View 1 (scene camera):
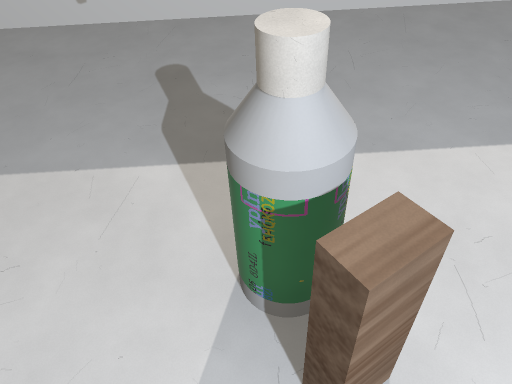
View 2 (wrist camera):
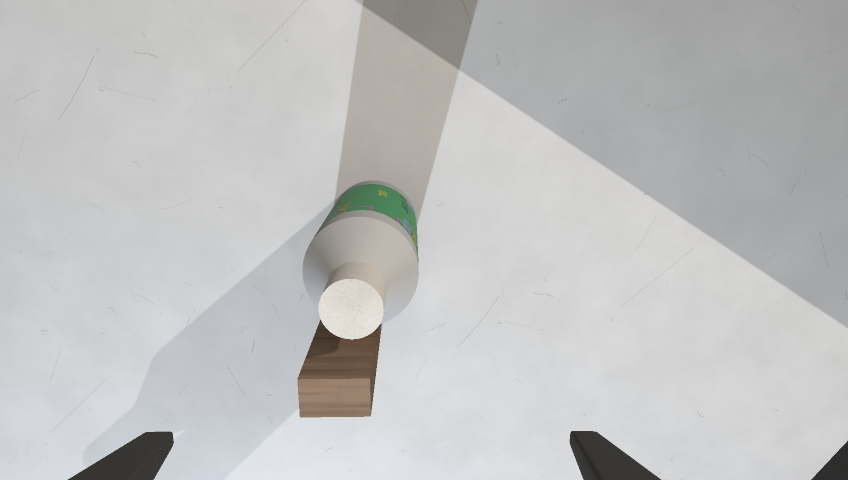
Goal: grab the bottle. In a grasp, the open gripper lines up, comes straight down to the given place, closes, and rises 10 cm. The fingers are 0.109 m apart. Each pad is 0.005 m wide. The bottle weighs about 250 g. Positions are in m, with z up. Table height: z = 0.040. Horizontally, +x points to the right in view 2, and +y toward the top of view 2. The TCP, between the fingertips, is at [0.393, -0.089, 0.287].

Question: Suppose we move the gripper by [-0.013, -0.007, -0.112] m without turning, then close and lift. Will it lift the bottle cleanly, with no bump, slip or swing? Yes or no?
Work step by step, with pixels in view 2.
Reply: Open fingertips: [245, 305] and [475, 306]
Their height above the table: 0.135 m
Way in: clear.
The fingers overlap it by 0.023 m from their tips.
Width at the pads: 0.026 m
Once gripped, the pads press on it about 15° from head-on.
Weight: about 250 g
Center of mass: [367, 248], 0.008 m horizontally from the middle of where it's gripped
The pads can hold that.
Answer: Yes
